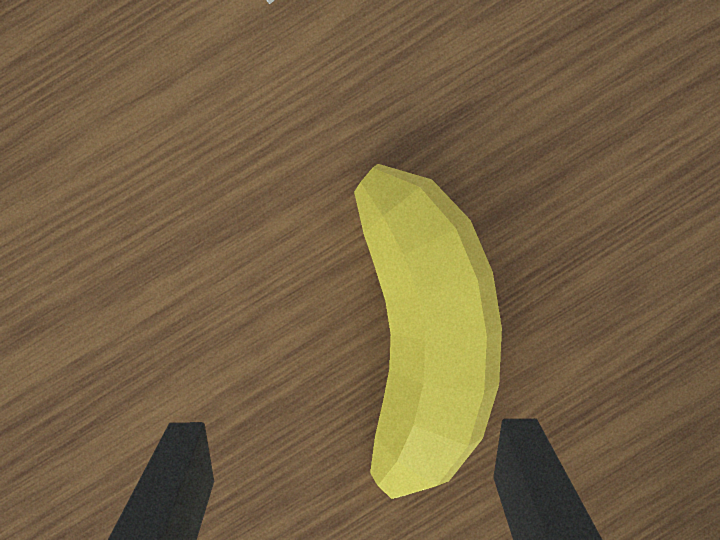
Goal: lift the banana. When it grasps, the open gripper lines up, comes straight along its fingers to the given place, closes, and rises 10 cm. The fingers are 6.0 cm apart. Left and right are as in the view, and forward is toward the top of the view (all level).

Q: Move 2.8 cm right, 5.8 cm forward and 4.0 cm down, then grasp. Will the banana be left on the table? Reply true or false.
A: true
